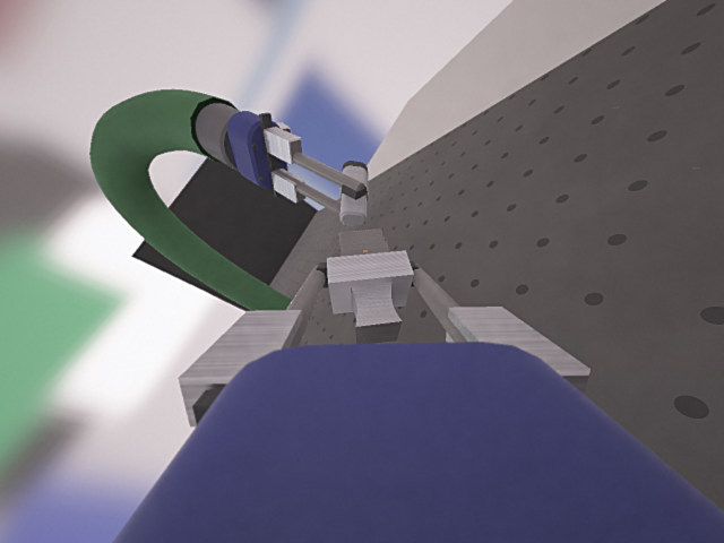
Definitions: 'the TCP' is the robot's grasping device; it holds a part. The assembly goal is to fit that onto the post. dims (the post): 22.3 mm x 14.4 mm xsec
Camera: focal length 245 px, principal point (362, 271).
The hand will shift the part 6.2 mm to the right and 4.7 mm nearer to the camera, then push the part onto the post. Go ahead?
No. That move goes the wrong way. Swing the part's back end 7.5° to the left, pivoting on its leading end. Roll it 8.1° clockwise, as seen from its back end. Shift the part 6.2 mm to the left and 4.7 mm nearer to the camera. Then push it straight on.
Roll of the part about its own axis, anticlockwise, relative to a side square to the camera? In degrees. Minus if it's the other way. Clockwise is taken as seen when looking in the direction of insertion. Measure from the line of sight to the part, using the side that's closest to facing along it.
-7.8
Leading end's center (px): (360, 242)
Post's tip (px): (353, 220)
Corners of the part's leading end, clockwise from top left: (338, 231), (382, 228), (380, 251), (340, 254)
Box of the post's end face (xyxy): [342, 214, 364, 225]
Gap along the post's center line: 21.0 mm
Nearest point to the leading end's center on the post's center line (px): (352, 237)
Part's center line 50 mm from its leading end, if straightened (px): (360, 294)
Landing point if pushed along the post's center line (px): (360, 225)
